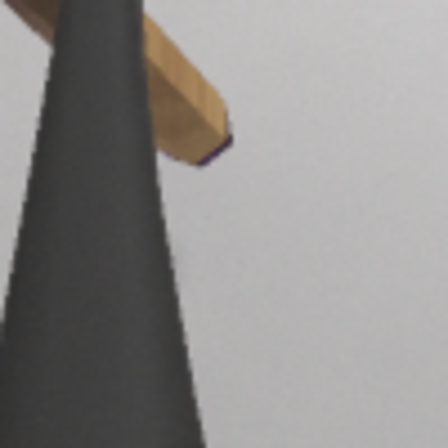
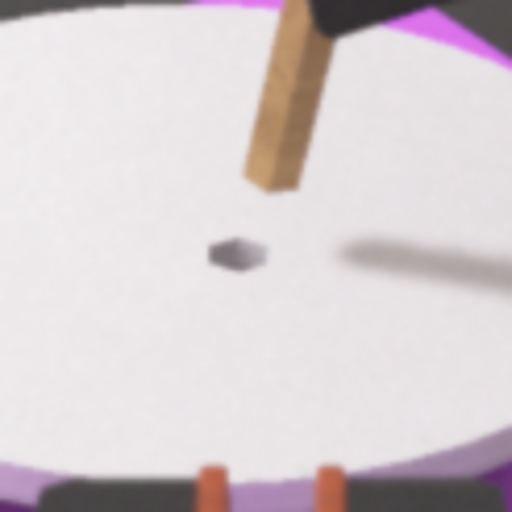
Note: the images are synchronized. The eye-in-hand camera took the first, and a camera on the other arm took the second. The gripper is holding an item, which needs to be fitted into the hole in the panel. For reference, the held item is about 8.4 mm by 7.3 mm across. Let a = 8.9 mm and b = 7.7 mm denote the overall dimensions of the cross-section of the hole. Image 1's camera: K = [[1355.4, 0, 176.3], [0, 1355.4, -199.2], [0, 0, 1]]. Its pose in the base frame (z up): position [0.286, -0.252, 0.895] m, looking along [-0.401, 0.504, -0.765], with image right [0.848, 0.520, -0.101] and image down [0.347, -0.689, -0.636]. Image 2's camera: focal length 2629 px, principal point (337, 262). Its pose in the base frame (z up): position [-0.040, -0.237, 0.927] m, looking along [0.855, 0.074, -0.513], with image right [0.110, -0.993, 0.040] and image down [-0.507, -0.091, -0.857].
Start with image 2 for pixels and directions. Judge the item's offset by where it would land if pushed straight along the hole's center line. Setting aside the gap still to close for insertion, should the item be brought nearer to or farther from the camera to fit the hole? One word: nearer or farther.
nearer
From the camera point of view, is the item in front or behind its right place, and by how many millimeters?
Behind, 2.7 mm
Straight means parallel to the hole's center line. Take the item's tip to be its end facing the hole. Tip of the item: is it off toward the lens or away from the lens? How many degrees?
Away from the lens, 15°
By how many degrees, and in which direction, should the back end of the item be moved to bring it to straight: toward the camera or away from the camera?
15°, away from the camera
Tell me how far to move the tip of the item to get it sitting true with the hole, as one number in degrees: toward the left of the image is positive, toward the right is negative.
-9°
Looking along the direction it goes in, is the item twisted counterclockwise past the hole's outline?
No.
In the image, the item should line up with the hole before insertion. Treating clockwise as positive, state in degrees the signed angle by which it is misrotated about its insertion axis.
+9°
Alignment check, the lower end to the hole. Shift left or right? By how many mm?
left, 3.8 mm
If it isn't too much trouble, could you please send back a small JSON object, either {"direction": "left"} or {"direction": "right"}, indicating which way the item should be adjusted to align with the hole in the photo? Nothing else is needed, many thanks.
{"direction": "left"}
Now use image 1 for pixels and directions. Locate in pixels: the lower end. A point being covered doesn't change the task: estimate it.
(195, 128)
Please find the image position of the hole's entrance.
(195, 131)
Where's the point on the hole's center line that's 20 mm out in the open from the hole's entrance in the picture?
(177, 40)
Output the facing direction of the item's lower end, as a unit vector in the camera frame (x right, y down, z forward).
[0.39, 0.57, 0.73]
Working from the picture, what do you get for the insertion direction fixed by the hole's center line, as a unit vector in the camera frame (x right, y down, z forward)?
[0.10, 0.64, 0.76]
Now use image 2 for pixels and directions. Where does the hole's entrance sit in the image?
(238, 254)
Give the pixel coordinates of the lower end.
(271, 175)
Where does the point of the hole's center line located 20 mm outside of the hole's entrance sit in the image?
(242, 113)
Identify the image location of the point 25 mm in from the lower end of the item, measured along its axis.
(308, 25)
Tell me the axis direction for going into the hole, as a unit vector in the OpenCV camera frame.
[-0.04, 0.86, 0.51]
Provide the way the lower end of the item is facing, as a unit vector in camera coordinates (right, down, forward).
[-0.19, 0.68, 0.70]
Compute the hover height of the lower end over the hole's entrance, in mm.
10.0 mm
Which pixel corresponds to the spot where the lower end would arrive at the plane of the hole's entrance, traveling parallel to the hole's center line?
(269, 244)
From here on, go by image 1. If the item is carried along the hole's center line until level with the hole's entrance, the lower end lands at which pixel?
(203, 170)
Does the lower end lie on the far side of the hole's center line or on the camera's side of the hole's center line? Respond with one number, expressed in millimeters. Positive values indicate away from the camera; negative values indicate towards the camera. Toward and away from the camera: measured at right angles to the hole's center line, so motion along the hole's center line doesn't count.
-4.7
